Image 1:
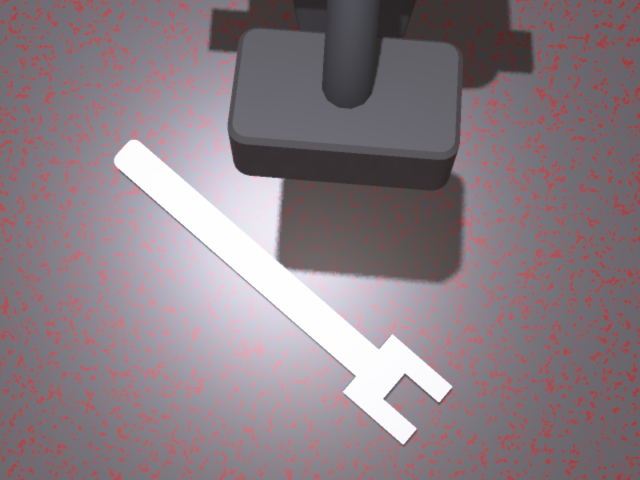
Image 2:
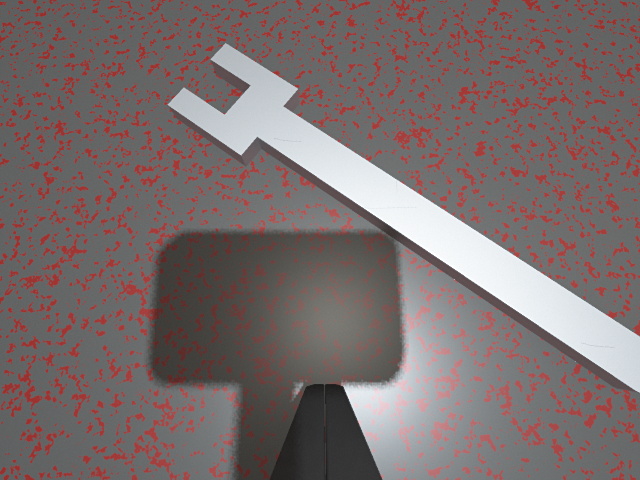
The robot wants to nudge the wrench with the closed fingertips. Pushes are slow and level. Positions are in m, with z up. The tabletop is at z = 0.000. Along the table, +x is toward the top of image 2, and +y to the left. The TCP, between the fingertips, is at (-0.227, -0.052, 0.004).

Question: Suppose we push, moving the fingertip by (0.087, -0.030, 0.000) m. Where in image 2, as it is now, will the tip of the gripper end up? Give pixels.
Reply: (414, 115)

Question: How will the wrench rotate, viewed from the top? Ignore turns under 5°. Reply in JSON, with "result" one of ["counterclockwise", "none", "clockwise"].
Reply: {"result": "counterclockwise"}

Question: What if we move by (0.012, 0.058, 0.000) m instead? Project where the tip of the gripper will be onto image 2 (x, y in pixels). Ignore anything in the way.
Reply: (124, 347)

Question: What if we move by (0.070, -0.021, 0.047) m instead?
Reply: (428, 53)
